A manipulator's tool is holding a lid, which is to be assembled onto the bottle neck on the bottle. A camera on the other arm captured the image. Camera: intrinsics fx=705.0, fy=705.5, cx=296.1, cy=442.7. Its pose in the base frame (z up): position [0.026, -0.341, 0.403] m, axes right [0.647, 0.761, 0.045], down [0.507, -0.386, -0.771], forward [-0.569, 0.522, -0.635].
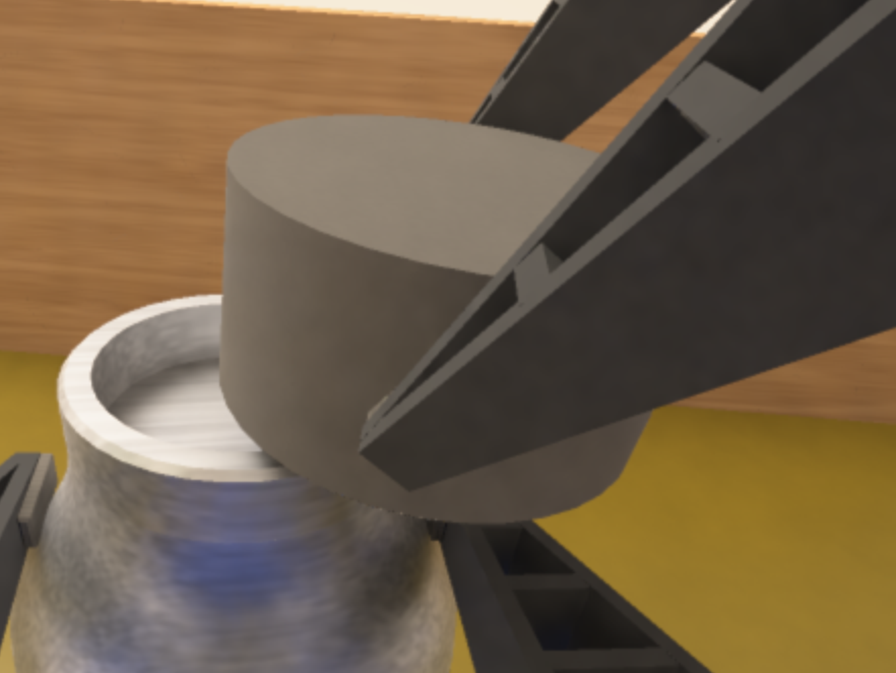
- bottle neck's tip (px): x=238, y=365
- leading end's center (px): x=421, y=384
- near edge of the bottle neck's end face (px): x=208, y=468
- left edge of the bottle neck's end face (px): x=73, y=352
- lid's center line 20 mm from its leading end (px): x=462, y=215
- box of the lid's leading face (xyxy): [219, 294, 629, 525]
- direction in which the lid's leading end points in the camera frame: [-0.10, 0.79, 0.60]
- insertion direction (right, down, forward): [-0.05, 0.80, 0.59]
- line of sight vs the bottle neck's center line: 60°
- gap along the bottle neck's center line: 1 mm
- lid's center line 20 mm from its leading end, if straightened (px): x=451, y=213
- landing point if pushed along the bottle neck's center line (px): x=419, y=394

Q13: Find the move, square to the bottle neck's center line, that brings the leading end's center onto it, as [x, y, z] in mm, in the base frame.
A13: [-18.0, -13.3, -0.2]

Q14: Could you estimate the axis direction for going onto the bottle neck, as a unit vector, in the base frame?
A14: [0.04, -0.04, -1.00]

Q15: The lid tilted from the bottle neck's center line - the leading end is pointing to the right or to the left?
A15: left

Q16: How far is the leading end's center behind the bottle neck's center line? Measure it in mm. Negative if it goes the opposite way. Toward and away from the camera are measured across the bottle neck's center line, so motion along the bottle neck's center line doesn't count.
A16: -3

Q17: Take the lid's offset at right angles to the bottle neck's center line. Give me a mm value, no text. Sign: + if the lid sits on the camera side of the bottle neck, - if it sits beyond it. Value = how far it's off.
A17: 3

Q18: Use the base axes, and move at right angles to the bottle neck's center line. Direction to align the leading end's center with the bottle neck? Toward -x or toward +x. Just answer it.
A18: -x

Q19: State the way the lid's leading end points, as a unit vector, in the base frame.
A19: [-0.01, -0.06, -1.00]
